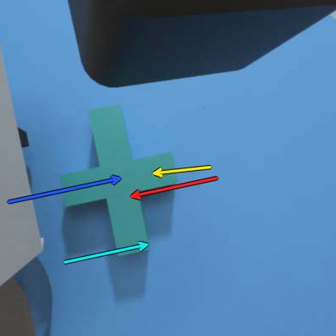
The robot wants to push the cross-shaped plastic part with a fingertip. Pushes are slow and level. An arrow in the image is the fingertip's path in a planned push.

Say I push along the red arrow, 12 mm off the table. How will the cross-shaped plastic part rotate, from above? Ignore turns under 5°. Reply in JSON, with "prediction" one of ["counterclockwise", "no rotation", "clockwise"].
{"prediction": "clockwise"}

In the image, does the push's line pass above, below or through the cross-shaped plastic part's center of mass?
Below it

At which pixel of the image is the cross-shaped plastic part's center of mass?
(120, 178)

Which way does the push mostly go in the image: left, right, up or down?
left
